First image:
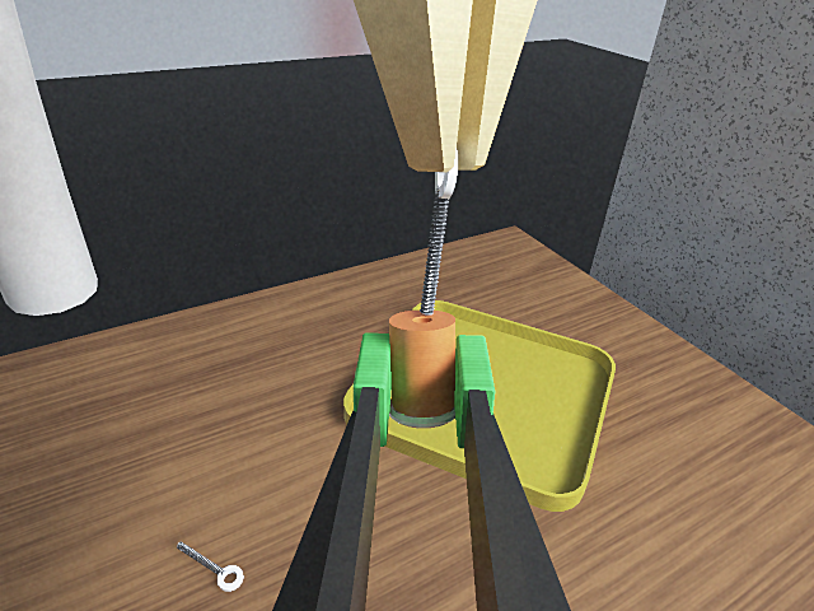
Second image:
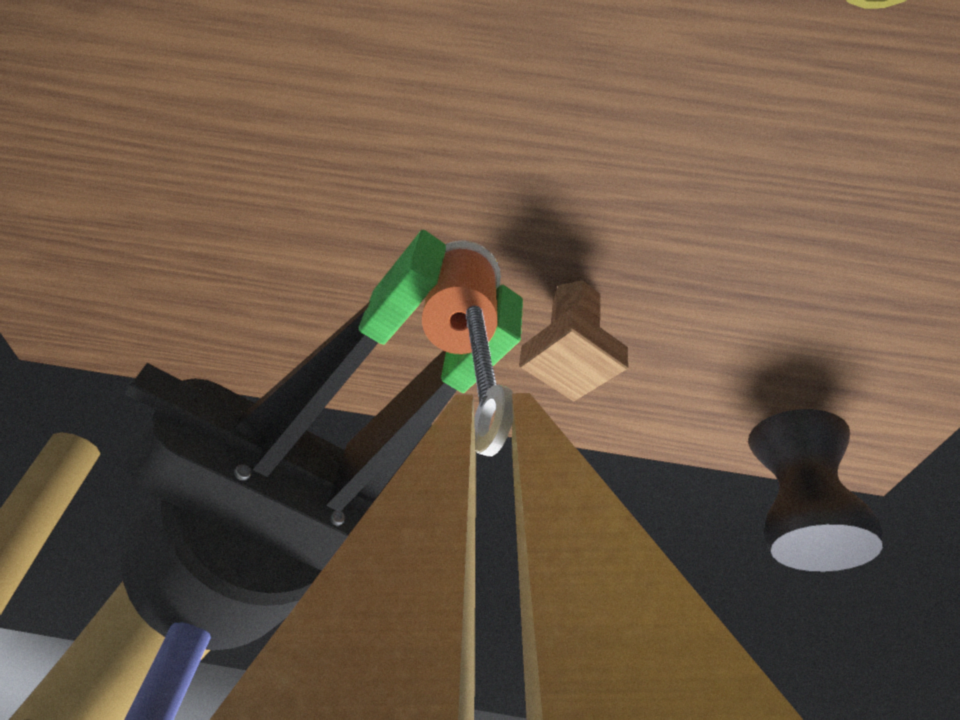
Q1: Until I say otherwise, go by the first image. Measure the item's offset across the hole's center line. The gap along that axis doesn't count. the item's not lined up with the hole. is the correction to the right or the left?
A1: to the left

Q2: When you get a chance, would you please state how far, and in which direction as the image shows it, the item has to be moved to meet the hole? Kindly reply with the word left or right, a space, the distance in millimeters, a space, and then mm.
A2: left 1 mm

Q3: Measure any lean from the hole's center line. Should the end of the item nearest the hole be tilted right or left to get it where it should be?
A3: right

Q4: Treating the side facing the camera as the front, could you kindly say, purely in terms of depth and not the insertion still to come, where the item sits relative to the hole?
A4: Behind it

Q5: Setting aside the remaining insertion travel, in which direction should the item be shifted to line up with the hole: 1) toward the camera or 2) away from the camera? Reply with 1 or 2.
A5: 1
